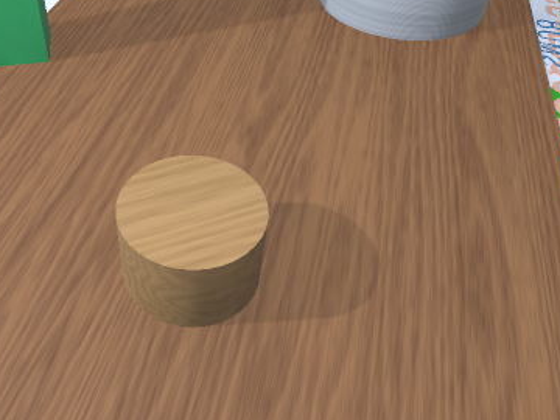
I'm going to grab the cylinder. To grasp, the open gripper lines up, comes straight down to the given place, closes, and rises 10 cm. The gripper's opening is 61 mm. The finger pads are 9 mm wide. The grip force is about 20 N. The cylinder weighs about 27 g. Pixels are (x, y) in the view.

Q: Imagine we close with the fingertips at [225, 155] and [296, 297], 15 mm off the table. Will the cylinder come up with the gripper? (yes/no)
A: no
